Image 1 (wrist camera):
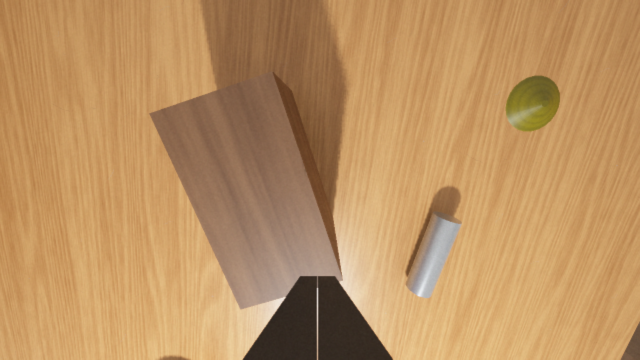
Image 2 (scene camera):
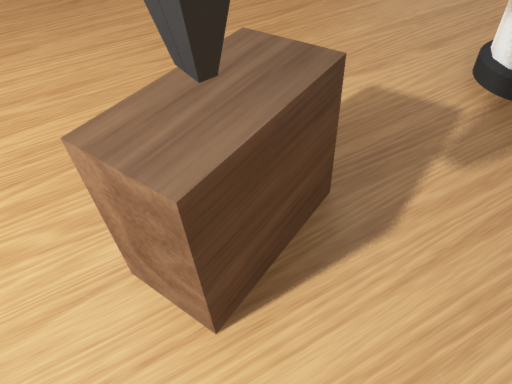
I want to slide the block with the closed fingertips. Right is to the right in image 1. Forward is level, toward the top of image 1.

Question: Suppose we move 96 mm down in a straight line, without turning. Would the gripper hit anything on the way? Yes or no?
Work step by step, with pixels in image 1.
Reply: Path of the gripper's tip: (317, 280) to (317, 205)
Height above the table: 125 mm to 29 mm
After 30 mm, a finger hits the block at (317, 243).
Answer: Yes
